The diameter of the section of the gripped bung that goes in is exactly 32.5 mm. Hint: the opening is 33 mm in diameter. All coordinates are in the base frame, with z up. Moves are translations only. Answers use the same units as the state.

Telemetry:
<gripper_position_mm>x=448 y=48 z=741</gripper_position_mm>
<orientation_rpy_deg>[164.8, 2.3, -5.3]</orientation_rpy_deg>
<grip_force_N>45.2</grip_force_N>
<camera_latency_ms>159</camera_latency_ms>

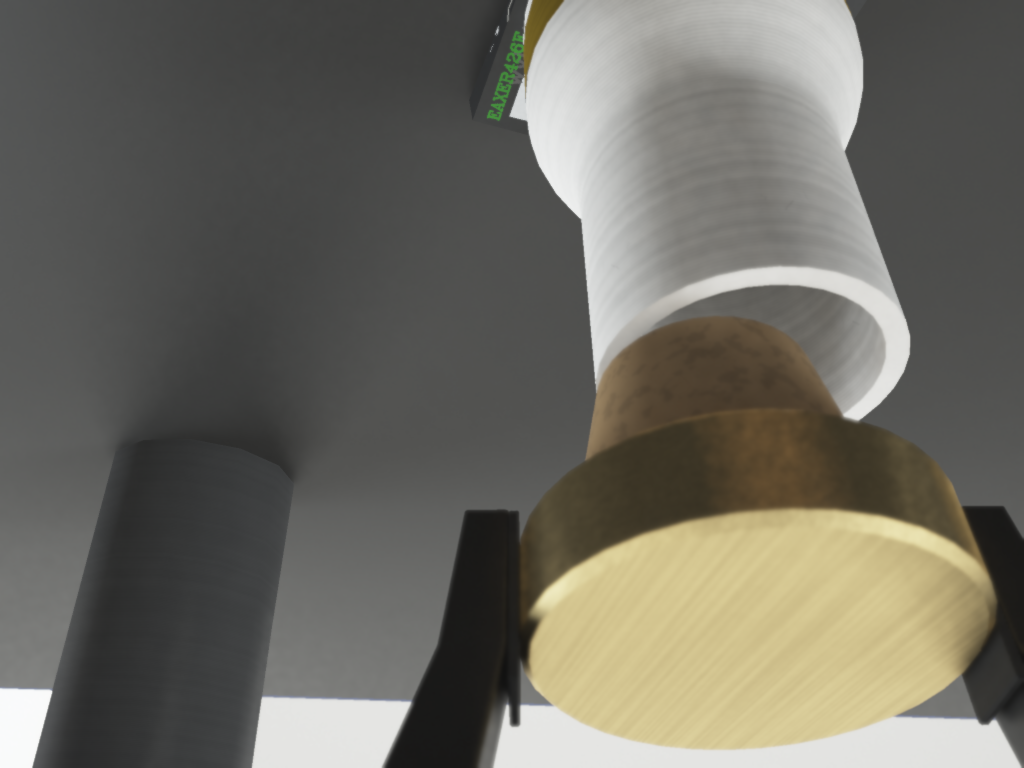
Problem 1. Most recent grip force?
45.2 N
